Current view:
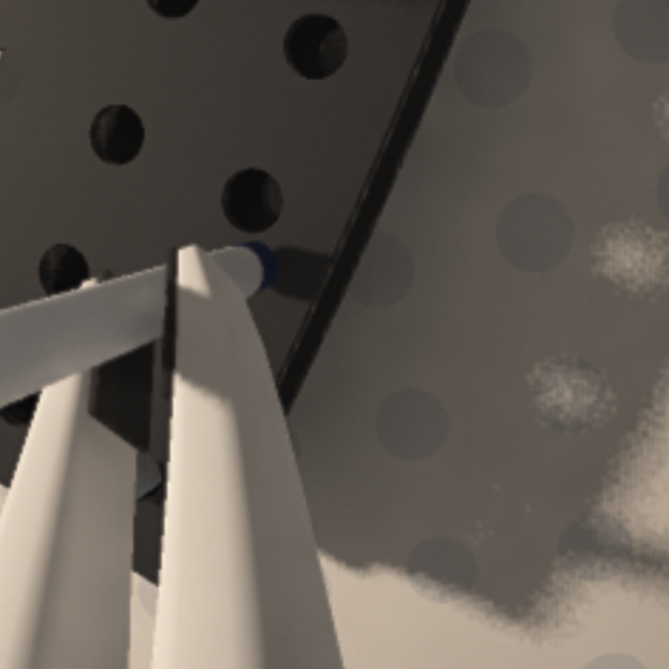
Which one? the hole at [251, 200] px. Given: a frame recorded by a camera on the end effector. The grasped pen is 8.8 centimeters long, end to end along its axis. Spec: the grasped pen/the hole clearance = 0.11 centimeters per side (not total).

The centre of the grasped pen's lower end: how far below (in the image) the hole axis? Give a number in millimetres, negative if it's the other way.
9.0

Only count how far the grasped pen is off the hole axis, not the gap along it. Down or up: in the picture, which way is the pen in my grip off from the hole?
down

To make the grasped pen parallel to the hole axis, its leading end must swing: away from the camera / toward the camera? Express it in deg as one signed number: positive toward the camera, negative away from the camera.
3

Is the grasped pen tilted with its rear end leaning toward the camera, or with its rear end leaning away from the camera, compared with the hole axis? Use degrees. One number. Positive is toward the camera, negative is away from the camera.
3

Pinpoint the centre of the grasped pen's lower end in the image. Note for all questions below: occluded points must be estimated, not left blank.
(256, 265)

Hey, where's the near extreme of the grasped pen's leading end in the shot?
(273, 261)

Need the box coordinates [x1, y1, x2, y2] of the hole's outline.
[221, 167, 282, 233]

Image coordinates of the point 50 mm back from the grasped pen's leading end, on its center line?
(100, 322)

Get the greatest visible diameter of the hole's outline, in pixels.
66 px

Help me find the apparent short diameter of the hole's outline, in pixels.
61 px

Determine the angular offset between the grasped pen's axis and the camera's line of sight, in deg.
18 degrees

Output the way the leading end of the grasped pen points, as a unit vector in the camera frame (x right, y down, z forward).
[0.40, -0.03, 0.92]

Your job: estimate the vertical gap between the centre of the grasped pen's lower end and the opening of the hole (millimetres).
1.3 mm

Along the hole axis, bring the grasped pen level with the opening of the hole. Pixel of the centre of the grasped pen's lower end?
(259, 264)

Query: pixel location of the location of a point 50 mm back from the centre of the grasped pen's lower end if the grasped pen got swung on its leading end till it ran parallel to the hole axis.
(76, 326)

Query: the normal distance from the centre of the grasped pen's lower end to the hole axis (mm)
9.1 mm

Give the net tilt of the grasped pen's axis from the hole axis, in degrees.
3 degrees
